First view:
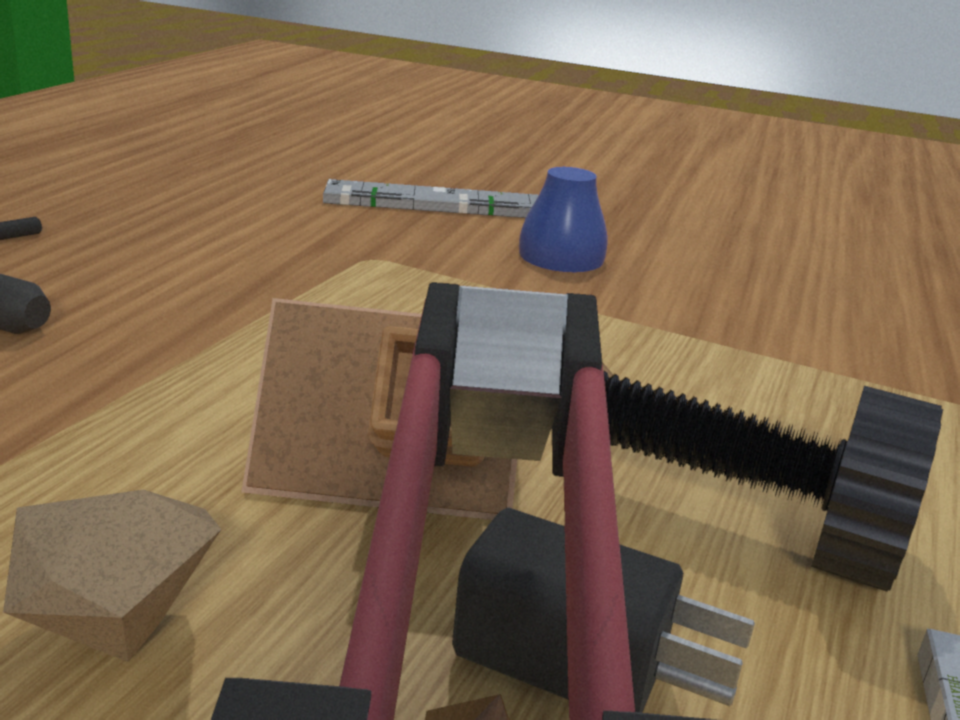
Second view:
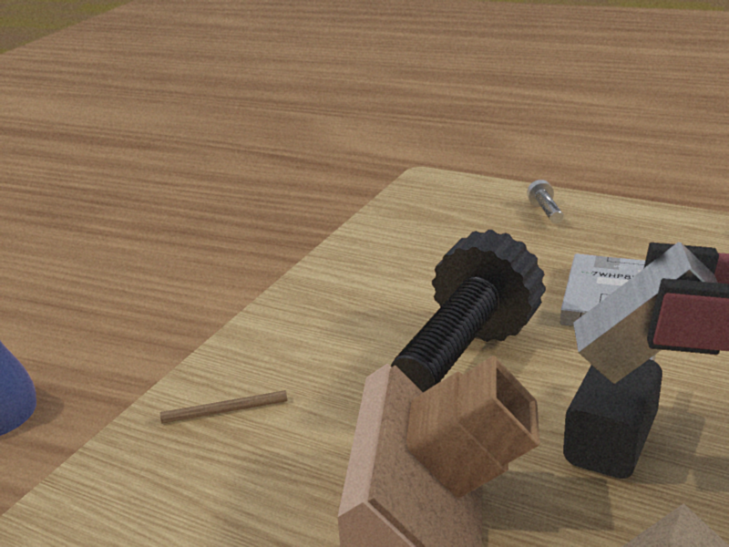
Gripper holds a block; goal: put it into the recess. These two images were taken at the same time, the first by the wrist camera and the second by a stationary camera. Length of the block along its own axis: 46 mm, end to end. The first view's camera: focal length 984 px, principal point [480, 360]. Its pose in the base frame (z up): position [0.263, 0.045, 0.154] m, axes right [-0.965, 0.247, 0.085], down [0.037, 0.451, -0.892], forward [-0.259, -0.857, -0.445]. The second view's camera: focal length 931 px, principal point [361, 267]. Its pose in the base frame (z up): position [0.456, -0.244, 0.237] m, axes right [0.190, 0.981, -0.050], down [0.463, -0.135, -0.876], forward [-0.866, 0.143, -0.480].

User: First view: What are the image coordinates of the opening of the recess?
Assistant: [429, 382]

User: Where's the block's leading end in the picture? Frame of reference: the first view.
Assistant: [499, 415]

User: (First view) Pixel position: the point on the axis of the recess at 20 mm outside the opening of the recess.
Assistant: [424, 363]

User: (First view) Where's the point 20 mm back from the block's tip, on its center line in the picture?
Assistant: [503, 387]

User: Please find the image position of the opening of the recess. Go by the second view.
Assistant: [516, 399]

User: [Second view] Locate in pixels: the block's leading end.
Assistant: [592, 353]

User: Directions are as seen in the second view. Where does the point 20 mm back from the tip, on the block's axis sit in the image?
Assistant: [638, 319]

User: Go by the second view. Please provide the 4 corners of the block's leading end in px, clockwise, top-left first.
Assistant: [573, 325], [606, 353], [612, 382], [578, 353]

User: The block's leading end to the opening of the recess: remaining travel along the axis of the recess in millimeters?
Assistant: 25.1 mm

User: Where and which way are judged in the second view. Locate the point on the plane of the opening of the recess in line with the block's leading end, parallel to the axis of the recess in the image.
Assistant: [533, 388]

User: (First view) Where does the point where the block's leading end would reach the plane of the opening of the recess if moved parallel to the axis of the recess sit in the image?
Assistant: [497, 433]

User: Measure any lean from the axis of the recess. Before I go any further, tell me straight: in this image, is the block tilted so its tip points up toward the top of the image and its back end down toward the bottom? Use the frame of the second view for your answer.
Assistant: No

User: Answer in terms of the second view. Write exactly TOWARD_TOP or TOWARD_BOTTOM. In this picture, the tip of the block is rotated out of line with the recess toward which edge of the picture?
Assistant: TOWARD_BOTTOM

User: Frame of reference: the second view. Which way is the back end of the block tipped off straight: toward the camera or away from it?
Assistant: The back end is tipped toward the camera.

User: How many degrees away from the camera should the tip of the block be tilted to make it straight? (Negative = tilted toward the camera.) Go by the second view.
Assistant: -3°

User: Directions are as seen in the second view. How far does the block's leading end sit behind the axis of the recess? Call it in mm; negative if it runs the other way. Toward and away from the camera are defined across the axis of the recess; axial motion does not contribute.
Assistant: 20.1

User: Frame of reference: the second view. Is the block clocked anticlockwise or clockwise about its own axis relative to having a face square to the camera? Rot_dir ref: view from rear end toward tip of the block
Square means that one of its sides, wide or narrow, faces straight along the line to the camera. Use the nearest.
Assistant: Anticlockwise
